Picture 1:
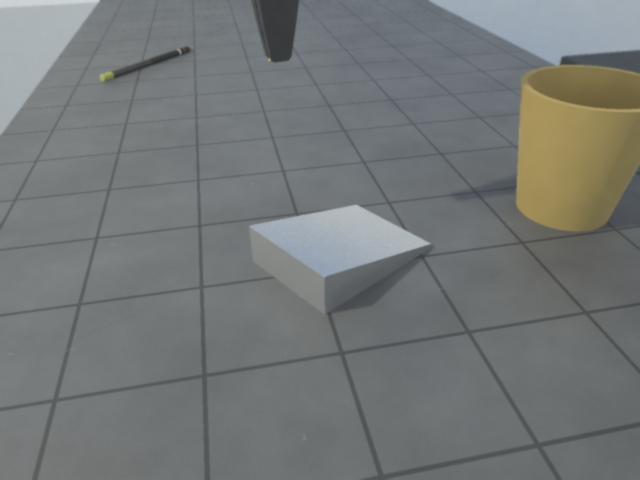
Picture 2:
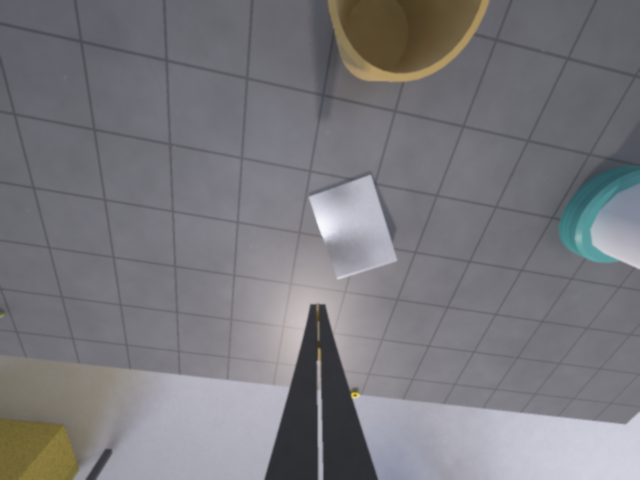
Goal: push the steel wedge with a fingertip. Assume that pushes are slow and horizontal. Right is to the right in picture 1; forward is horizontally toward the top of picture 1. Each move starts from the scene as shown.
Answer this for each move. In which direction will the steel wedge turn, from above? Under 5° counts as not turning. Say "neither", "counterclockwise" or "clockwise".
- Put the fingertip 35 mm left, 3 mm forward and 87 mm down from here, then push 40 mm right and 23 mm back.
neither
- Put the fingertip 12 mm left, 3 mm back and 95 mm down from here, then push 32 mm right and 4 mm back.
clockwise
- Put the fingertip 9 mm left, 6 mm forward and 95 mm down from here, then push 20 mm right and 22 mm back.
neither
